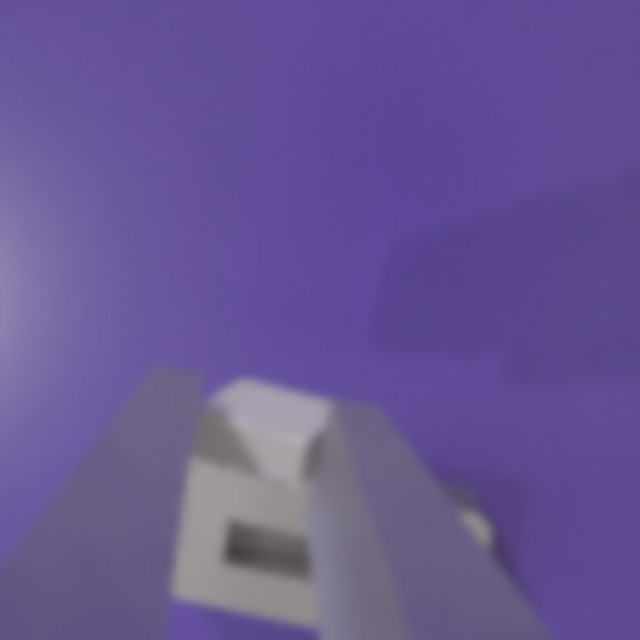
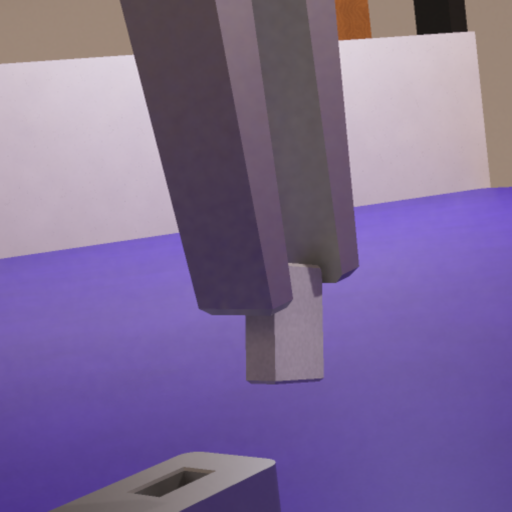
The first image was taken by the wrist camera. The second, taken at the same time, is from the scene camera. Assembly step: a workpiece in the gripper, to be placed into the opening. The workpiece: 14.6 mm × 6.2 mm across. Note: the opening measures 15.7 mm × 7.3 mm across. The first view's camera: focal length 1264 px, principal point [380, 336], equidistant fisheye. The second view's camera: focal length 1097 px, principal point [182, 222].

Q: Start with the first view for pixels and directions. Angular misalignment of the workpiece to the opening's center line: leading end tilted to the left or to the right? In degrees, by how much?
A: 10.7 deg right
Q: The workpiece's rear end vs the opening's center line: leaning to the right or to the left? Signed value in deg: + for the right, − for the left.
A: -10.7
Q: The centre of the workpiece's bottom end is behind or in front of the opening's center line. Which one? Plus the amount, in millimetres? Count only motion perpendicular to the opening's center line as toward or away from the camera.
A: 27.8 mm in front
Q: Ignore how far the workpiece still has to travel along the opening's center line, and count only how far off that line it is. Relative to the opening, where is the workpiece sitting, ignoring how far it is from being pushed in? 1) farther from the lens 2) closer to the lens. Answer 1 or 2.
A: 2
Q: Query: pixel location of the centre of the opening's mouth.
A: [274, 554]
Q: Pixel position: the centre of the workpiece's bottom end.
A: [290, 413]
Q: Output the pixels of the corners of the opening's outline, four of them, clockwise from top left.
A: [229, 521], [328, 543], [319, 585], [221, 564]
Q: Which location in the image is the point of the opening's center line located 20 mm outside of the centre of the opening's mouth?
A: [262, 603]
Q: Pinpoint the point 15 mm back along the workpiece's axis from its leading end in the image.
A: [258, 439]
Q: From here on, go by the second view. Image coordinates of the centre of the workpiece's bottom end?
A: [285, 382]
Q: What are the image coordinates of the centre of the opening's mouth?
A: [172, 481]
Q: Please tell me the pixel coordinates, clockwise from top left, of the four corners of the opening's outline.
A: [130, 491], [183, 467], [212, 471], [159, 496]
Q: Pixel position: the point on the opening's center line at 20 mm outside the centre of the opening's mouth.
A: [159, 377]
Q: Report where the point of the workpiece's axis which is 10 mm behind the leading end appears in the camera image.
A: [284, 324]
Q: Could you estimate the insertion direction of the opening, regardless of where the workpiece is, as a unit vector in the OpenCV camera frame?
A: [0.12, 0.99, 0.05]
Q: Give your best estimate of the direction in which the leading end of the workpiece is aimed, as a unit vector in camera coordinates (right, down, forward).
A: [0.01, 1.00, -0.10]
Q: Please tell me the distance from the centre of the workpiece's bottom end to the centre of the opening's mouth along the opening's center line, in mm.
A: 19.9
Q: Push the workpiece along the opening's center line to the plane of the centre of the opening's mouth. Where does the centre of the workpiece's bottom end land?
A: [298, 494]
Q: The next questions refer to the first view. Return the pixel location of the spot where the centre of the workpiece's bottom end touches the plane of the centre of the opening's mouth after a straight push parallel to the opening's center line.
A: [299, 381]
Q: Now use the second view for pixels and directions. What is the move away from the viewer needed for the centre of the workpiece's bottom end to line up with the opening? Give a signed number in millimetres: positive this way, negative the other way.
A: 16.5
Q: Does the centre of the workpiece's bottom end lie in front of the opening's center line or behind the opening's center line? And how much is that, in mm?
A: 16.5 mm in front
